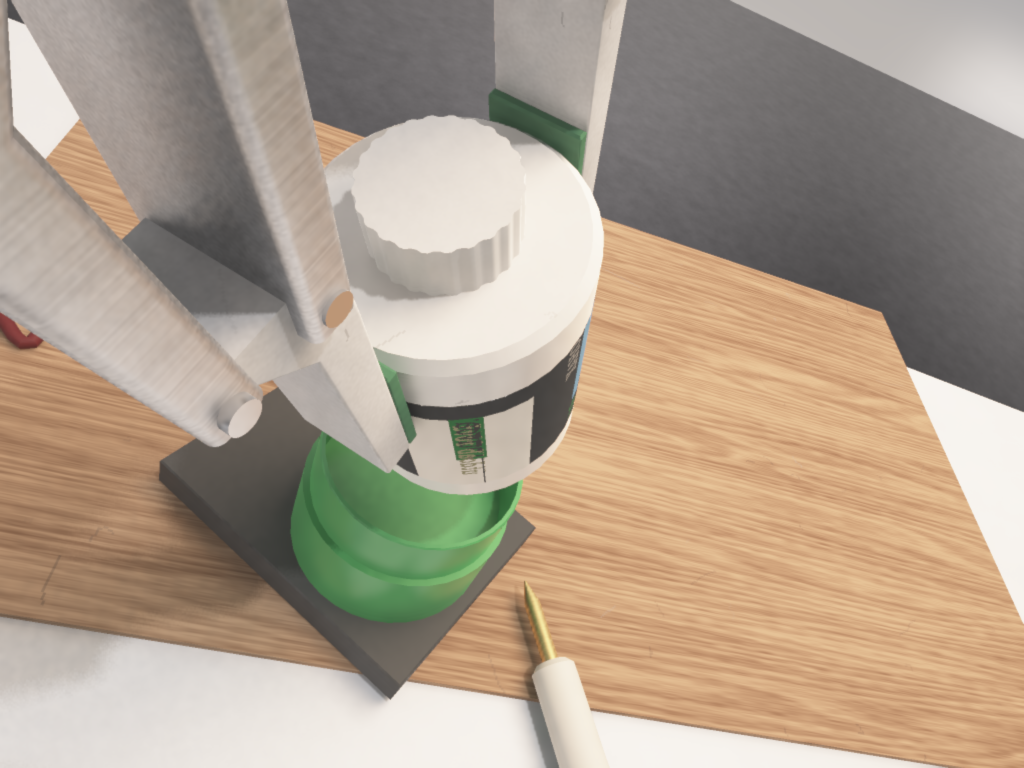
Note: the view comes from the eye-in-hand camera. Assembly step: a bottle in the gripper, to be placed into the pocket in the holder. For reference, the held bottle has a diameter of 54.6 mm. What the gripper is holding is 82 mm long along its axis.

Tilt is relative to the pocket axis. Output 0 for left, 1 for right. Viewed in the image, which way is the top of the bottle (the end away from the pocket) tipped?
0
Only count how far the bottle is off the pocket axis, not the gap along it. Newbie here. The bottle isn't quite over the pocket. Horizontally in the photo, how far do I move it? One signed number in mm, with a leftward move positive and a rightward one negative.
+2.9 mm
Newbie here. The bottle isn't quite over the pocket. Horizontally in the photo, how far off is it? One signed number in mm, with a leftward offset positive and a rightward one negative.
-2.9 mm
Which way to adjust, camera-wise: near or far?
Far.
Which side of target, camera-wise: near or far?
Near.
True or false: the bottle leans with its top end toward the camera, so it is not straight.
True
